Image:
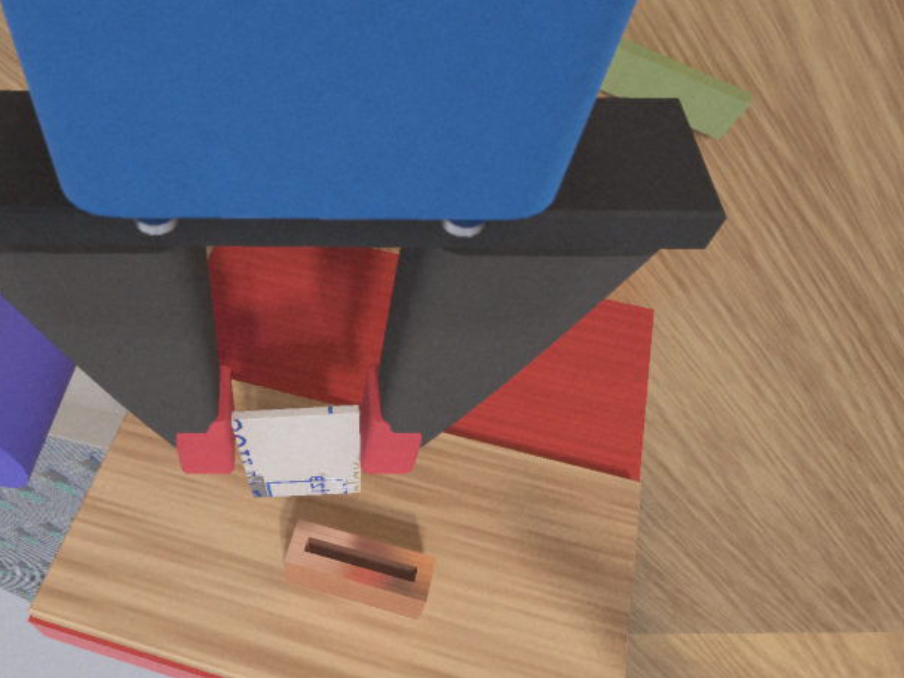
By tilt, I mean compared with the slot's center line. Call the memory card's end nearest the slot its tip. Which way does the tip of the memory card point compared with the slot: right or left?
Right
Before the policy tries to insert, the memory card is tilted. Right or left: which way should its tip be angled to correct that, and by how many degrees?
Left, 4 degrees
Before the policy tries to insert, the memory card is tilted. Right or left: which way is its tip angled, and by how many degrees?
Right, 4 degrees
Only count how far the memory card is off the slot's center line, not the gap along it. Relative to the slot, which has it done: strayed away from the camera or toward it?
away
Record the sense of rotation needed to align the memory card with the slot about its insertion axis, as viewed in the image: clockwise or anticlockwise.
clockwise
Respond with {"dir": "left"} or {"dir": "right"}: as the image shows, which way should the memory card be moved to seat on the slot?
{"dir": "right"}
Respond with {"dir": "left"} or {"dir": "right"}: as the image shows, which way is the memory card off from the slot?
{"dir": "left"}
